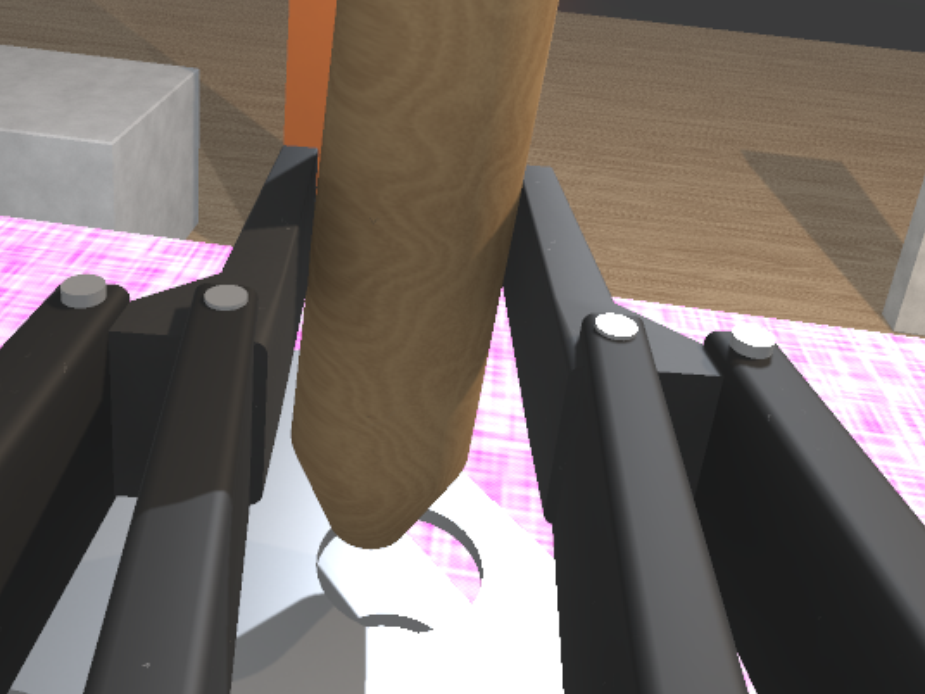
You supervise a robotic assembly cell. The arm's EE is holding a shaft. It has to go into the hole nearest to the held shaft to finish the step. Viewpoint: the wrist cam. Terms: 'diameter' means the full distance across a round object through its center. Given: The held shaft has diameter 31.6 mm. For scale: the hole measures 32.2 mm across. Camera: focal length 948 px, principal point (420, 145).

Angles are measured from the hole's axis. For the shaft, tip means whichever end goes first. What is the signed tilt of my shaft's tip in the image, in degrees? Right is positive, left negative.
-3°
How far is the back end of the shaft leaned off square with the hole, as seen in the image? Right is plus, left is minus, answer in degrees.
3°
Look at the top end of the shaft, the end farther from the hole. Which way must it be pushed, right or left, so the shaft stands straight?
Left
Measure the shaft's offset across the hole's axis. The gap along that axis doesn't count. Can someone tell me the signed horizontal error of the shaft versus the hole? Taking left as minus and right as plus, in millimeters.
-7 mm
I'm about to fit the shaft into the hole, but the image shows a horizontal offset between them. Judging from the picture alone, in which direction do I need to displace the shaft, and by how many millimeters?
Right, 7 mm.
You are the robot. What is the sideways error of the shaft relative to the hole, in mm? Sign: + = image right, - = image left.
-7 mm
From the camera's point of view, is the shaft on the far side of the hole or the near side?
The near side
